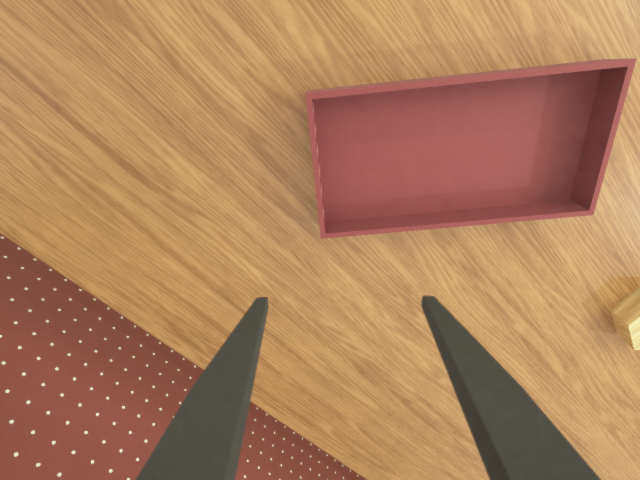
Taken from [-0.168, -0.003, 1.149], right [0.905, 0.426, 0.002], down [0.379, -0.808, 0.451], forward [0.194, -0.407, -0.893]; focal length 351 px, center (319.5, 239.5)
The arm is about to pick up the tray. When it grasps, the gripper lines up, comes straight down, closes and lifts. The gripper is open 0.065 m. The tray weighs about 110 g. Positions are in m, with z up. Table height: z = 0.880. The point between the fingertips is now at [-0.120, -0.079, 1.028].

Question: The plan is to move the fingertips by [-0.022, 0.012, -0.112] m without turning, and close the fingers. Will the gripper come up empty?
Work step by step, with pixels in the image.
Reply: Open fingertips: [265, 177] and [360, 176]
Their height above the table: 0.036 m
Way in: clear.
Between the pads: nothing. They close 0.010 m short of it.
Answer: Yes

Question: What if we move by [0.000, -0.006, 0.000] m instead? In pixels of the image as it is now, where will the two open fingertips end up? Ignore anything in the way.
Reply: [262, 312] and [413, 311]

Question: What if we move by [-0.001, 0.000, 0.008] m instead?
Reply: [262, 312] and [423, 310]
